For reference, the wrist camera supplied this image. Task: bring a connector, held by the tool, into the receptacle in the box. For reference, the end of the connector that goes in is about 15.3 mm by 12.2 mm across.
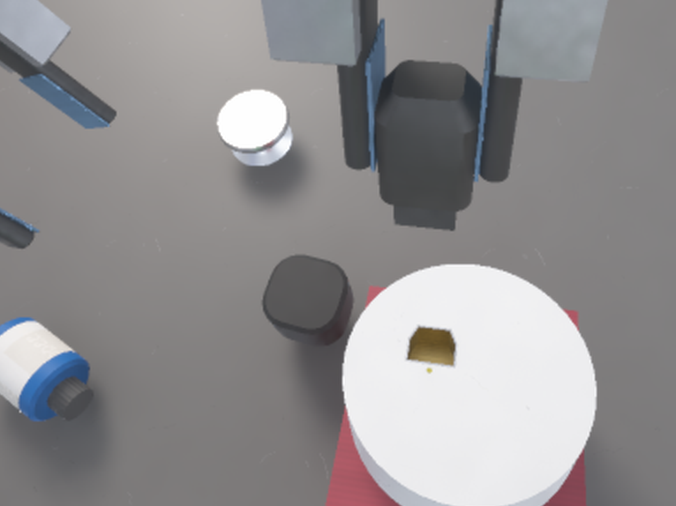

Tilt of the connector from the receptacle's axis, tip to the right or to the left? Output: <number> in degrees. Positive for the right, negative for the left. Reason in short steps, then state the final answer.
Tip at (426, 209)
30 mm back along its center line: (428, 127)
If it were straight, that would be at (428, 127)
The difference has a component of 0.0 px to the right
At about 4.47 px/mm, that's 0.0 / 4.47 = 0.0 mm
Its tail end leans asin(0.0 / 30) = 0° that way
Answer: 0

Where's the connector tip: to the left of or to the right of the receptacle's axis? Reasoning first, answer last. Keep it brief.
Tip at (426, 209), receptacle at (432, 345)
Gap along the axis ≈ 76.1 mm
Pushed straight in, it lands at (424, 344)
Its miss has a component of 7.7 px to the left
Scale that way ≈ 2.9 px/mm
Offset = 7.7 / 2.9 = 2.7 mm
Answer: Left

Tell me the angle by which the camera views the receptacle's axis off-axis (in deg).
26

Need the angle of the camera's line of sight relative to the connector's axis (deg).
38

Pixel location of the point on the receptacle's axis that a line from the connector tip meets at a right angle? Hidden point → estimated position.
(437, 210)
